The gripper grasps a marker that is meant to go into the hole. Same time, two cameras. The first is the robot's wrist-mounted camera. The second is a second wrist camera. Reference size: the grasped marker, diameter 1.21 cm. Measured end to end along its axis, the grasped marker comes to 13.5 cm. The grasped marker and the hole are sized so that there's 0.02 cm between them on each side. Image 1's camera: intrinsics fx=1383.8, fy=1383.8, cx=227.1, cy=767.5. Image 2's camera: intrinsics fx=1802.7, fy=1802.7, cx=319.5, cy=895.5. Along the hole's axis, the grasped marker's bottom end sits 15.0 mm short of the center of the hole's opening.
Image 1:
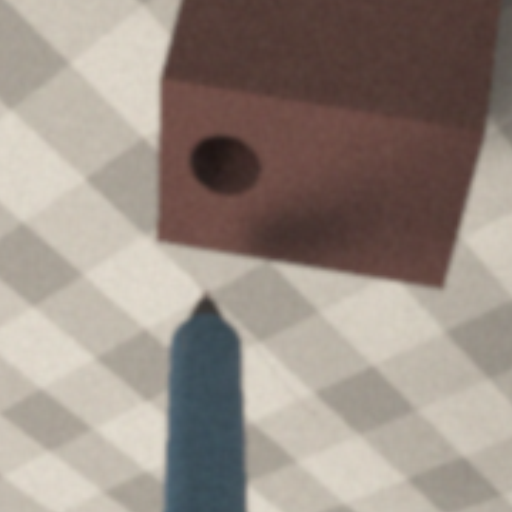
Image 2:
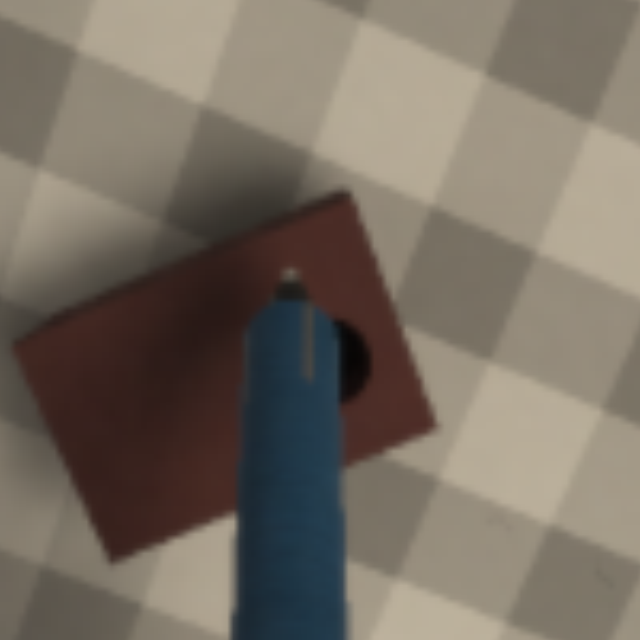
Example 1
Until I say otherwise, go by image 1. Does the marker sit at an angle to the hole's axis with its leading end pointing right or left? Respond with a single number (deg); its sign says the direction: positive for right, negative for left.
-6
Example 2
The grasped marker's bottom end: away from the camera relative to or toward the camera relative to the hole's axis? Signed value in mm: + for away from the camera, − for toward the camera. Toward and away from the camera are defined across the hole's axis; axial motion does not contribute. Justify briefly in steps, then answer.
Leading end at [206, 293], hole at [225, 165]
Gap along the axis ≈ 15.0 mm
Pushed straight in, it lands at [220, 231]
Its miss has a component of 64.2 px away from the camera
Scale that way ≈ 4.48 px/mm
Offset = 64.2 / 4.48 = 14.3 mm
=> 14.3
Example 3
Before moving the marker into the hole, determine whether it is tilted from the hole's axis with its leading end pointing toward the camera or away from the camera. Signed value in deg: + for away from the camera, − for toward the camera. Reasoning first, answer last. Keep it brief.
If it were straight, the marker would be seen about 46° from end-on
It's seen about 26° from end-on
Its back end leans 46 - 26 = 20° toward the camera, so its leading end points away from the camera
=> 20
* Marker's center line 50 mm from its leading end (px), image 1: [205, 446]
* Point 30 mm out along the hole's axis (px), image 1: [195, 296]
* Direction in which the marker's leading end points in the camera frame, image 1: [-0.01, -0.70, 0.71]
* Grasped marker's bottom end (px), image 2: [291, 272]
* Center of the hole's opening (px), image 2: [328, 362]
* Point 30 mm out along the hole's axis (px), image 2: [332, 389]
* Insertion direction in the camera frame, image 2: [-0.01, -0.39, 0.92]
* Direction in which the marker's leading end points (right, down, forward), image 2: [-0.01, -0.70, 0.71]
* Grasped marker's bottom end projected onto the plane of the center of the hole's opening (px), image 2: [291, 265]
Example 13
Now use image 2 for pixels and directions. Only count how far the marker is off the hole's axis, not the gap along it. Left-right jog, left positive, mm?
-5.3 mm
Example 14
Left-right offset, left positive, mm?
5.3 mm
